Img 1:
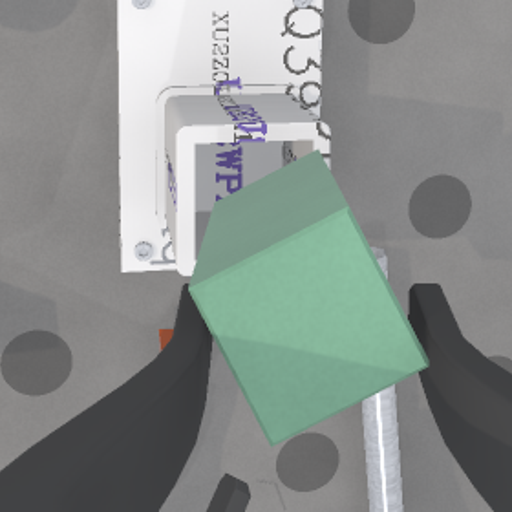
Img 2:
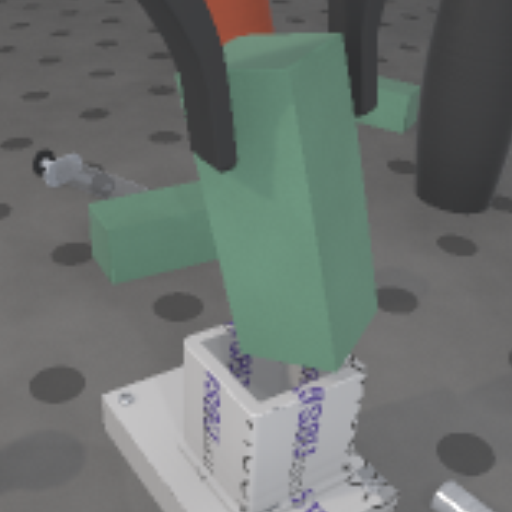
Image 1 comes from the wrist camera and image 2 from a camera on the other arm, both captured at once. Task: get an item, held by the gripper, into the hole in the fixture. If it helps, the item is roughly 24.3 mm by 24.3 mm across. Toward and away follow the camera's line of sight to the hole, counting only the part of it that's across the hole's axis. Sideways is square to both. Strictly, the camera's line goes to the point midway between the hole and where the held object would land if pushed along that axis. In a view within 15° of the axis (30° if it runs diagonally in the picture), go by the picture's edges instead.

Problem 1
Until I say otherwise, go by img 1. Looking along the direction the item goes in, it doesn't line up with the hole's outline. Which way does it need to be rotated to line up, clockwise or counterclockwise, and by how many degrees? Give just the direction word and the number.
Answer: clockwise 27.5

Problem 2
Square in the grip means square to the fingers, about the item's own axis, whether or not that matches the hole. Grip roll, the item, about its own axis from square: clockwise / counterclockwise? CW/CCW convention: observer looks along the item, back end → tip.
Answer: counterclockwise

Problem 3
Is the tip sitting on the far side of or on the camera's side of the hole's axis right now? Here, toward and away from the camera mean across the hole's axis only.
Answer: far side

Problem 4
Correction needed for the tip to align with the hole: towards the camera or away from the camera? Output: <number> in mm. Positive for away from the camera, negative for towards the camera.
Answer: -7.3

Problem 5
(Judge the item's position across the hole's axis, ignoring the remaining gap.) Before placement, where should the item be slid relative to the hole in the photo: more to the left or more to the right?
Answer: It should be slid more to the left.

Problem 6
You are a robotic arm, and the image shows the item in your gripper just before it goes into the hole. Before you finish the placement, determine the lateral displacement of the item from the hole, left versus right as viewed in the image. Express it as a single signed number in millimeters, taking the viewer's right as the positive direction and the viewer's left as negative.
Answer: +4.2 mm

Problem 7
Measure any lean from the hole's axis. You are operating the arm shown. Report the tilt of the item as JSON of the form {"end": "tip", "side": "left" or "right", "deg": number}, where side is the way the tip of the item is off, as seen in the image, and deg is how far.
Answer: {"end": "tip", "side": "right", "deg": 4.9}

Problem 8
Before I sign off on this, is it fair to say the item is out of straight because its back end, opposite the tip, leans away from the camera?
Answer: No

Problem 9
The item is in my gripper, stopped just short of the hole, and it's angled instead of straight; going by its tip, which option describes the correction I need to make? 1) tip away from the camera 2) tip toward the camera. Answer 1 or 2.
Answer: 2
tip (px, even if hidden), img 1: (293,226)
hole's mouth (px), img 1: (254,200)
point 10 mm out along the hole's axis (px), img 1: (262,214)
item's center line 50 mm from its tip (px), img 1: (303,291)
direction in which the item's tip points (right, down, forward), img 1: [0.00, -0.03, 1.00]
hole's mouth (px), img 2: (274,353)
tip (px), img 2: (311,333)
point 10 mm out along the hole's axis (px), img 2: (276,319)
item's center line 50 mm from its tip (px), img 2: (276,135)
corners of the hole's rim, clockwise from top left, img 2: (200,341), (286,311), (349,366), (259,403)
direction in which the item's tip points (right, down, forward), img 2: [0.18, 0.79, 0.59]
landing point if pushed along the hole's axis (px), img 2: (308,353)
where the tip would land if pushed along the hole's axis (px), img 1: (287,217)

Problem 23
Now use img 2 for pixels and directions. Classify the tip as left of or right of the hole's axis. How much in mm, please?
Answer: right, 8.3 mm

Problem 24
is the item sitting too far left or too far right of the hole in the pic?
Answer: too far right
